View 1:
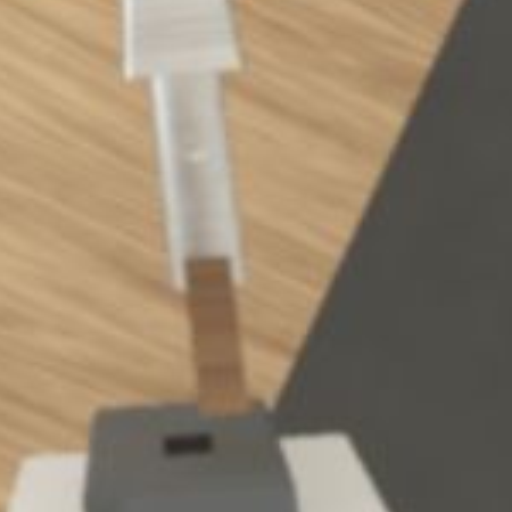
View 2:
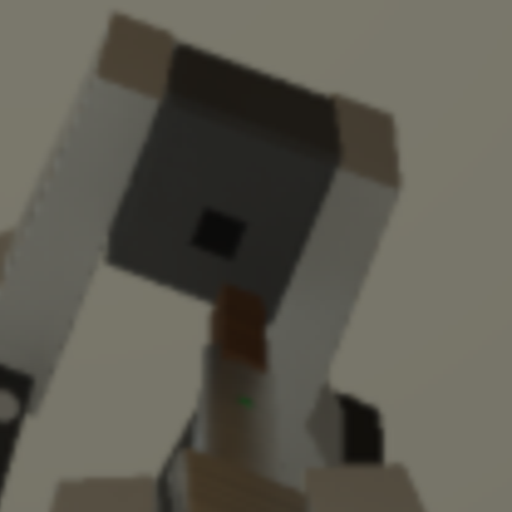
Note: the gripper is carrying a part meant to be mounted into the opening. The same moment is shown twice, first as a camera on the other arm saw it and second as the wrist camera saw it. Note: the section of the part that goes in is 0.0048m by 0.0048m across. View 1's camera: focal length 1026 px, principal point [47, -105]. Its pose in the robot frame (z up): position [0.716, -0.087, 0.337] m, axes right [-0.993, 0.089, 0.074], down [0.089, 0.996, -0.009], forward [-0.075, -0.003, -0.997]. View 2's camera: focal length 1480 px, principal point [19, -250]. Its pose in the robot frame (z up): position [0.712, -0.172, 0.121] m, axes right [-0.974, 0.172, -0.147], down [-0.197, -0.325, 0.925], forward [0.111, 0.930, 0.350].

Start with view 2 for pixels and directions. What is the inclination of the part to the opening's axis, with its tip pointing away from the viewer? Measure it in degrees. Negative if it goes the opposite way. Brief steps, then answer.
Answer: If it were straight, the part would be seen about 31° from end-on
It's seen about 28° from end-on
Its tail end leans 31 - 28 = 3° toward the viewer, so its tip points away from the viewer
So: 3

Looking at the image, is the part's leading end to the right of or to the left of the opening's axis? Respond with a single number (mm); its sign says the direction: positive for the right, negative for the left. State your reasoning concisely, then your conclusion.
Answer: Tip at [235, 307], opening at [218, 234]
Gap along the axis ≈ 5.1 mm
Pushed straight in, it lands at [236, 283]
Its miss has a component of 18.8 px to the right
Scale that way ≈ 8.76 px/mm
Offset = 18.8 / 8.76 = 2.1 mm
So: 2.1

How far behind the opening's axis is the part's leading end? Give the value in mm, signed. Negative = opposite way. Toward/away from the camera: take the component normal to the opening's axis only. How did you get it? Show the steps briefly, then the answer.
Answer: View 2: tip at [235, 307], opening at [218, 234]
View 1: tip at [223, 407], opening at [187, 444]
Let g be the gap along the axis, d the offset away from view 2's camera, and s the offset to the right in view 2
s ≈ 2.1 mm
In view 2 it looks 7.7 mm out along the axis: 0.48 g + 0.88 d - 0.01 s = 7.7
In view 1 it looks 3.1 mm out along the axis: 0.94 g - 0.33 d + 0.11 s = 3.1
Solving: g = 5.1 mm, d = 6.0 mm
So: 6.0

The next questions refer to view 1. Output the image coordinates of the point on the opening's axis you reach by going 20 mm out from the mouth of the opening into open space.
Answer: [166, 249]

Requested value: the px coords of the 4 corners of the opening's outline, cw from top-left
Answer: [162, 436], [210, 433], [214, 452], [164, 456]

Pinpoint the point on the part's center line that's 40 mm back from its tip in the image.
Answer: [176, 15]

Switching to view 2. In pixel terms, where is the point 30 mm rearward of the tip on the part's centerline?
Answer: [241, 467]

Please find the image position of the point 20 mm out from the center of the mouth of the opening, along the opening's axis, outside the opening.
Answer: [215, 332]

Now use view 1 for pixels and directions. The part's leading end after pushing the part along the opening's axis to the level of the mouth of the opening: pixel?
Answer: [229, 461]
